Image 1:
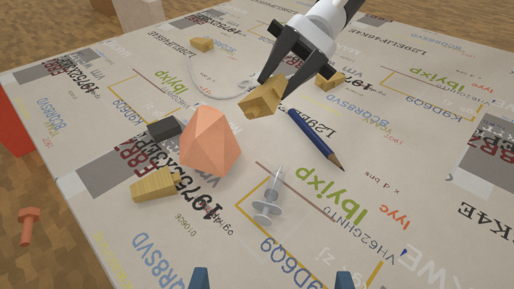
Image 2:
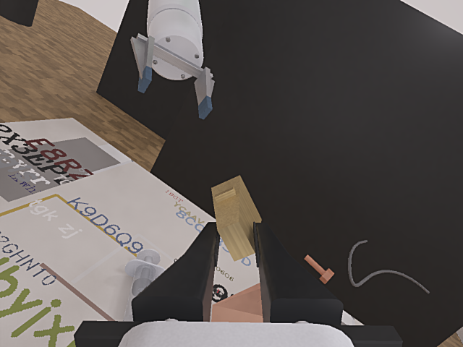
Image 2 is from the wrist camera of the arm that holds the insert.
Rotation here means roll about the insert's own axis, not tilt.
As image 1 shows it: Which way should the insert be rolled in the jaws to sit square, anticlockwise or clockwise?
anticlockwise
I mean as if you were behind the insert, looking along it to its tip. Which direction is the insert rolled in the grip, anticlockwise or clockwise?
anticlockwise
